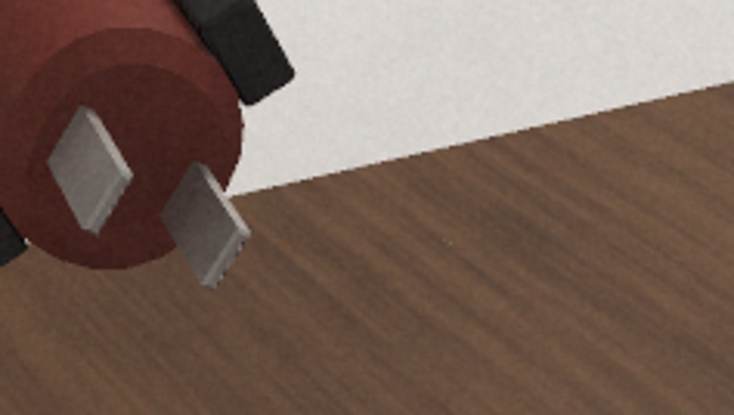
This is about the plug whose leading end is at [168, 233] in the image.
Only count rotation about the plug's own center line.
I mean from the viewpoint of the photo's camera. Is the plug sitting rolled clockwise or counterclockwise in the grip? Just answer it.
counterclockwise
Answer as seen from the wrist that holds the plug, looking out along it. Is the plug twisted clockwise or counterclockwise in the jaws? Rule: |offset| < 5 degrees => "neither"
clockwise
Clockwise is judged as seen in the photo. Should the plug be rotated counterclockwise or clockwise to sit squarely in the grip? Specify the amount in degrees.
29 degrees clockwise
